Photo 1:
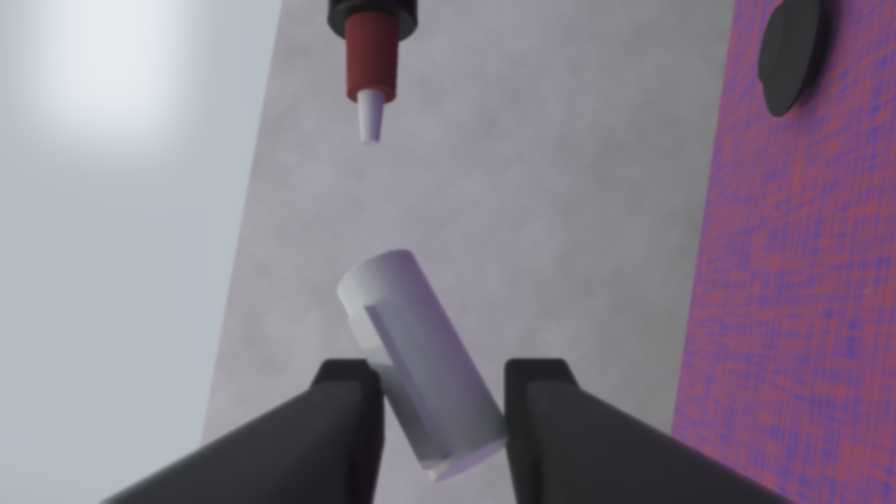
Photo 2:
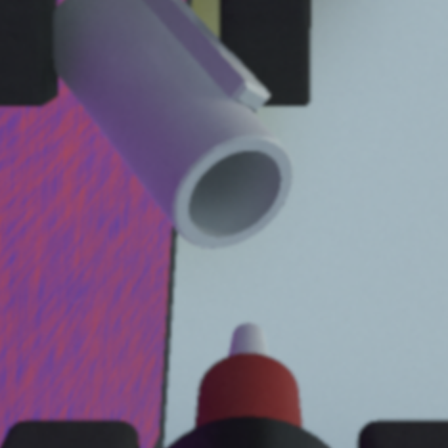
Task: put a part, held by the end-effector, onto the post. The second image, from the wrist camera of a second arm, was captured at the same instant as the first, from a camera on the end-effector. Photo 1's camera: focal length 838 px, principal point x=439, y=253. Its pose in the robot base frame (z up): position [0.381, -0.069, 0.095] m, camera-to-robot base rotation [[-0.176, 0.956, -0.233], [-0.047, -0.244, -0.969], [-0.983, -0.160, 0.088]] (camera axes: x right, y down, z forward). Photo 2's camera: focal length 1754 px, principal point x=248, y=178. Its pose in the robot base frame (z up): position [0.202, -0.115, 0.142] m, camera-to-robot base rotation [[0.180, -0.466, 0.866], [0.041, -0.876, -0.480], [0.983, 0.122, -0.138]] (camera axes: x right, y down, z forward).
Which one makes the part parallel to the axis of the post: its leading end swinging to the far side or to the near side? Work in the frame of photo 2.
near side
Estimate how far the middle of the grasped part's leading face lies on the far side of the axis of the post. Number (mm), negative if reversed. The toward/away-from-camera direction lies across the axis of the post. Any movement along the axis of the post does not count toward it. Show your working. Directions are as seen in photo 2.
Photo 2: leading end at x=235, y=194, post at x=248, y=336
Photo 1: leading end at x=375, y=272, post at x=370, y=143
Let g be the gap along the axis, d the offset away from photo 2's camera, and s the offset to the right in photo 2
s ≈ -1.3 mm
In photo 2 it looks 14.2 mm out along the axis: 0.56 g - 0.83 d - 0.01 s = 14.2
In photo 1 it looks 20.8 mm out along the axis: 0.93 g + 0.37 d + 0.04 s = 20.8
Solving: g = 23.0 mm, d = -1.5 mm
Final answer: -1.5
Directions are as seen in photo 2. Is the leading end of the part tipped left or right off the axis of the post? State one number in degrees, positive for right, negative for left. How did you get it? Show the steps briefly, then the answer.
Leading end at x=235, y=194
30 mm back along its center line: x=113, y=47
If it were straight, that would be at x=237, y=67
The difference has a component of 121.7 px left
At about 8.76 px/mm, that's 121.7 / 8.76 = 13.9 mm
Its tail end leans asin(13.9 / 30) = 28° that way, so its leading end points right
Final answer: 28
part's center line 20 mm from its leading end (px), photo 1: x=432, y=379
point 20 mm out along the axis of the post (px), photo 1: x=368, y=256
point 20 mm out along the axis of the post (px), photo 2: x=248, y=224
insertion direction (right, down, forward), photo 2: [0.00, 0.48, -0.88]
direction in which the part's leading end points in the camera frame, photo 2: [0.46, 0.55, -0.70]
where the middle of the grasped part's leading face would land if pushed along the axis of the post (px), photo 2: x=233, y=320
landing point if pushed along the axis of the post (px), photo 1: x=377, y=139
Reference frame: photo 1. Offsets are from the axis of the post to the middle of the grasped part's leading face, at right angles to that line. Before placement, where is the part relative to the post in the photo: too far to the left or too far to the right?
It's too far to the right.
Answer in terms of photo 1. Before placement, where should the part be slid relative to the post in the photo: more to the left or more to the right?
It should be slid more to the left.
